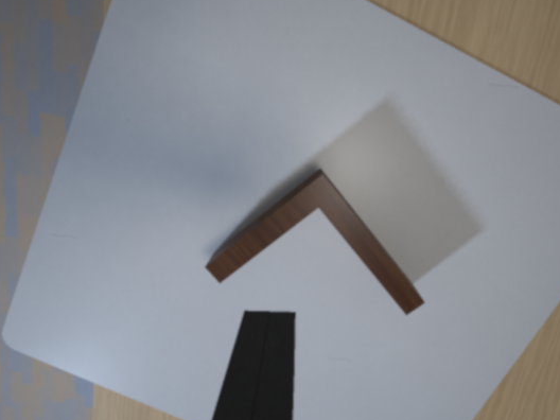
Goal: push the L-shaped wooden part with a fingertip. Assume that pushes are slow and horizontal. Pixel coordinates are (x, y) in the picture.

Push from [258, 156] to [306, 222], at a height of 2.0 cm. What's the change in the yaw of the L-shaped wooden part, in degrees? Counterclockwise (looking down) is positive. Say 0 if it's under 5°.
0
